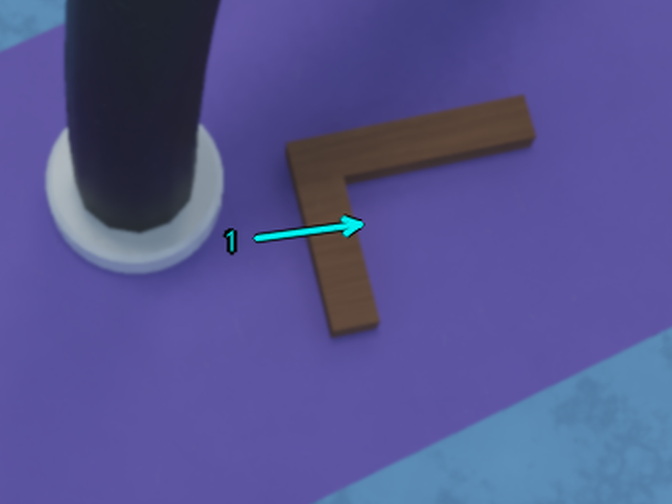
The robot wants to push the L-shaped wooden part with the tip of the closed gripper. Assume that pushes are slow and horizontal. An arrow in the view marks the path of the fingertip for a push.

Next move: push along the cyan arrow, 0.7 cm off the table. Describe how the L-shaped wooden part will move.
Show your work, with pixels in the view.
The push goes from (256, 238) to (359, 224).
In the view, it goes mostly right.
The center of mass is at (381, 187).
The push's line passes below the center of mass.
Pushing right, below the center of mass, turns it counterclockwise.
Answer: It slides, and turns counterclockwise by about 15° (seen from above).
